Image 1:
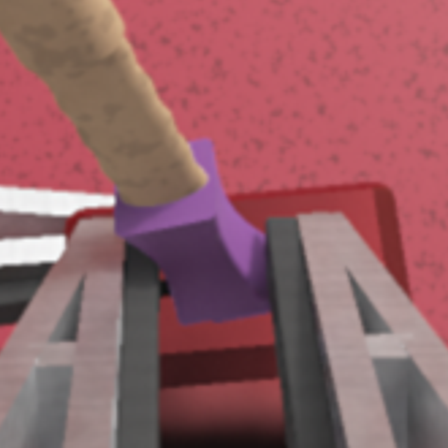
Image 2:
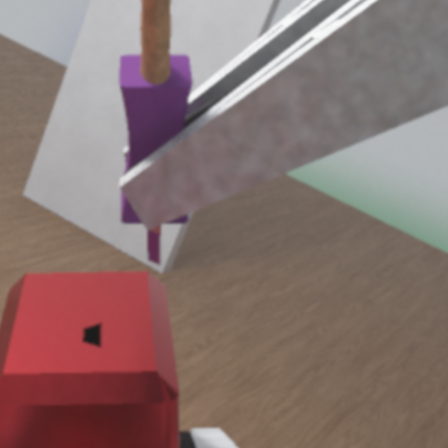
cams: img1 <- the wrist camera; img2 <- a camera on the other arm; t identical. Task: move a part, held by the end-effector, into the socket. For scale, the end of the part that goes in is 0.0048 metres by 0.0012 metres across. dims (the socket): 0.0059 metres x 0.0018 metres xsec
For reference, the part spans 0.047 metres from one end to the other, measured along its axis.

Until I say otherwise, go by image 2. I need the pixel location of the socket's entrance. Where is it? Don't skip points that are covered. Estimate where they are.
(92, 334)
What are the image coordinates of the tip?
(153, 252)
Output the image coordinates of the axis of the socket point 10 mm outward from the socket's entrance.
(89, 236)
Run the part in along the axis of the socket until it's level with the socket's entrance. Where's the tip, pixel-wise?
(154, 312)
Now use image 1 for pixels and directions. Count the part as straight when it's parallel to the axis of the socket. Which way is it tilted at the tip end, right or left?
right
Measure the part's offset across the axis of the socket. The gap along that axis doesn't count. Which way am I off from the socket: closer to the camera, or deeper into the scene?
Closer to the camera.
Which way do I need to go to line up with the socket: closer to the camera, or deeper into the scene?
Deeper into the scene.
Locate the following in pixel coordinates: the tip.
(243, 311)
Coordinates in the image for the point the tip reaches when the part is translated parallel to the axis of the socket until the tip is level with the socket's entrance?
(247, 349)
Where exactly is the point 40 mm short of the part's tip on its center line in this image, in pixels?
(53, 14)
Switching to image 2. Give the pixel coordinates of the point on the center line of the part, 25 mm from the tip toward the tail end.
(155, 10)
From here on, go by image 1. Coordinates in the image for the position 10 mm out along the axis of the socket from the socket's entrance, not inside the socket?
(170, 223)
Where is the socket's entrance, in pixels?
(180, 286)
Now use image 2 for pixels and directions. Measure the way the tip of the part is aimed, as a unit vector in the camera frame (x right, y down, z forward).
[0.02, 0.86, 0.50]
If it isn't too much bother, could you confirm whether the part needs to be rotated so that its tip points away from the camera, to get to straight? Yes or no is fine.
No
